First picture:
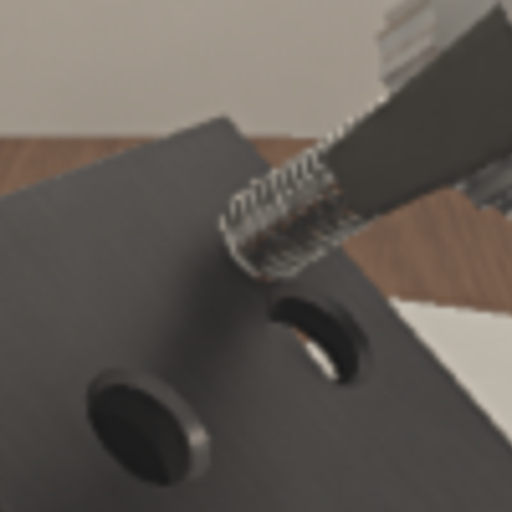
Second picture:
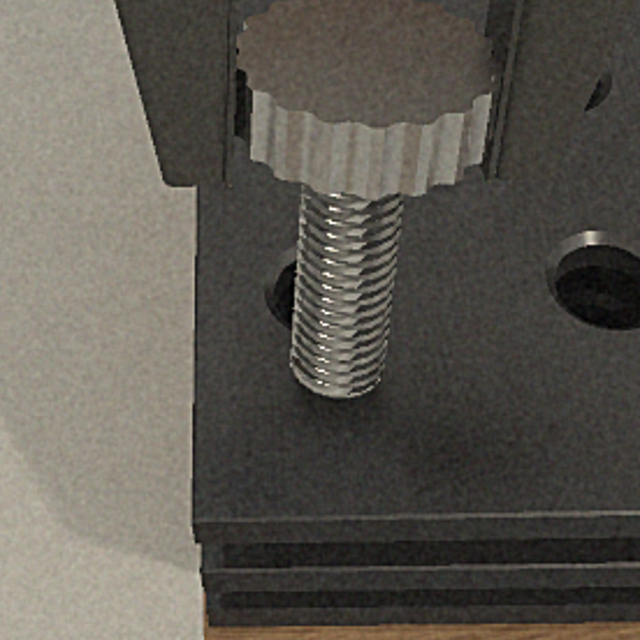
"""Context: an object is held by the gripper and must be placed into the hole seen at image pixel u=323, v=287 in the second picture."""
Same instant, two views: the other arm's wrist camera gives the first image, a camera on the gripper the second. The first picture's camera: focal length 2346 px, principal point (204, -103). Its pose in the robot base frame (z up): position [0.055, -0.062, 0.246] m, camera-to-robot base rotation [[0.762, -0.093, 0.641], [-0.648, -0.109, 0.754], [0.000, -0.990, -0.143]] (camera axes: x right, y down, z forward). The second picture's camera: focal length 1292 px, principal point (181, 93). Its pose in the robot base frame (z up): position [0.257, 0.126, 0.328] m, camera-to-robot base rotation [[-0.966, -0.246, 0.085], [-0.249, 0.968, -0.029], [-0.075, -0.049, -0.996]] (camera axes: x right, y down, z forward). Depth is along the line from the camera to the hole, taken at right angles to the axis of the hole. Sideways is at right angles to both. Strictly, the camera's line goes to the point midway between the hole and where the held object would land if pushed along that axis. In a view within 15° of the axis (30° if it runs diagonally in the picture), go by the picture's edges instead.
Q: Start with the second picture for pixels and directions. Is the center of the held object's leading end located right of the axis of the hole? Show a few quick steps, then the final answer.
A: Leading end at (336, 366), hole at (323, 287)
Gap along the axis ≈ 2.4 mm
Pushed straight in, it lands at (336, 376)
Its miss has a component of 13.4 px right
Scale that way ≈ 7.66 px/mm
Offset = 13.4 / 7.66 = 1.7 mm
Answer: Yes
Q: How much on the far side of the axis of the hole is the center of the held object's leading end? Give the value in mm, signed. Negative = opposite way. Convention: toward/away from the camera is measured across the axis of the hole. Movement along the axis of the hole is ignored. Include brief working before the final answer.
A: The second picture: leading end at (336, 366), hole at (323, 287)
The first picture: leading end at (255, 240), hole at (320, 333)
Let g be the gap along the axis, d the offset away from the second picture's camera, and s the offset to the right in the second picture
s ≈ 1.7 mm
In the second picture it looks -9.9 mm out along the axis: 0.57 g + 0.82 d - 0.01 s = -9.9
In the first picture it looks 2.9 mm out along the axis: 0.83 g - 0.13 d - 0.54 s = 2.9
Solving: g = 2.4 mm, d = -13.8 mm
Answer: -13.8
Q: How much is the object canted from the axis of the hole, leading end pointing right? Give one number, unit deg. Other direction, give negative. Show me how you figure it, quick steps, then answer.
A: Leading end at (336, 366)
30 mm back along its center line: (354, 176)
If it were straight, that would be at (338, 221)
The difference has a component of 16.4 px right
At about 9.02 px/mm, that's 16.4 / 9.02 = 1.8 mm
Its tail end leans asin(1.8 / 30) = 3° that way, so its leading end points left
Answer: -3
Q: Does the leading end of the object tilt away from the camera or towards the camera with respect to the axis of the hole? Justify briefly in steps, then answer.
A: If it were straight, the object would be seen about 31° from end-on
It's seen about 46° from end-on
Its tail end leans 46 - 31 = 15° away from the camera, so its leading end points towards the camera
Answer: Towards
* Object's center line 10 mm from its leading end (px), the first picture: (308, 205)
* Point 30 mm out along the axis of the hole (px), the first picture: (464, 176)
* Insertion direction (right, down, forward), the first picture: [-0.54, 0.70, 0.46]
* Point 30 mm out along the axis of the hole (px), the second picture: (322, 142)
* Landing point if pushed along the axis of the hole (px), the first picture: (244, 252)
